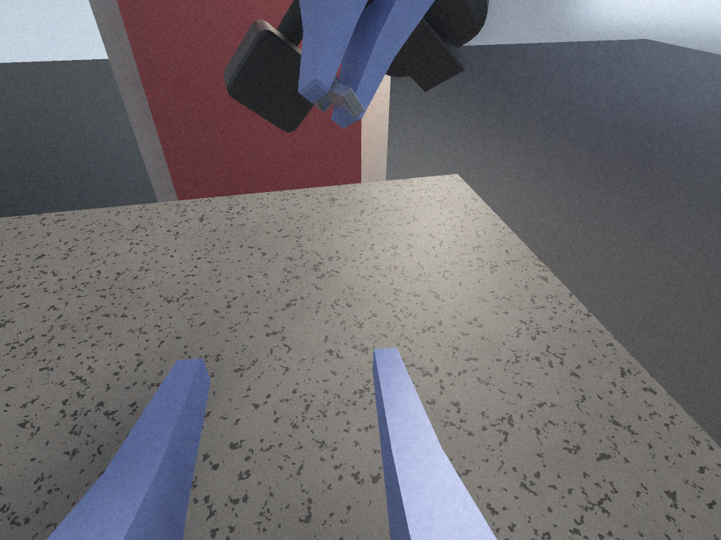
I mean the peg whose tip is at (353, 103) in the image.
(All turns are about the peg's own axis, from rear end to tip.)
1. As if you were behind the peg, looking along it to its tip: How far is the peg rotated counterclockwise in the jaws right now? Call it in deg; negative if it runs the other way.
15
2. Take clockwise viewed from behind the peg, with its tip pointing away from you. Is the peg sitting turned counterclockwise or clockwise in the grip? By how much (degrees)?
15 degrees counterclockwise
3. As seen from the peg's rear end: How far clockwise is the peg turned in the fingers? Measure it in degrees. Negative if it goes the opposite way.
-15
